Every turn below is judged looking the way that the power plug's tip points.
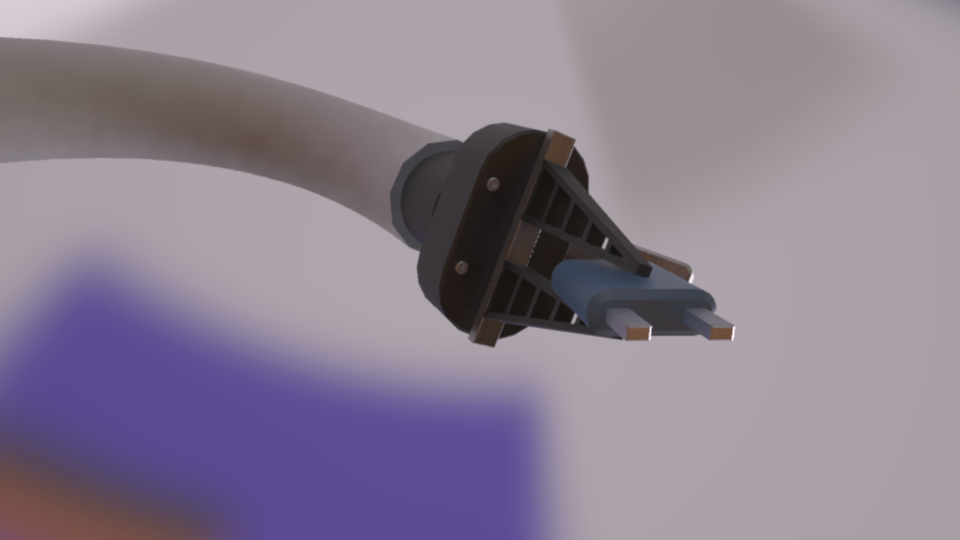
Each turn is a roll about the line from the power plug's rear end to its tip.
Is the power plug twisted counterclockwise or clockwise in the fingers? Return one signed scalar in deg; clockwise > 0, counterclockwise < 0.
18.8

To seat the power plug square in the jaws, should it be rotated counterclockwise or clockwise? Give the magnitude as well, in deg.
counterclockwise, 18.8°
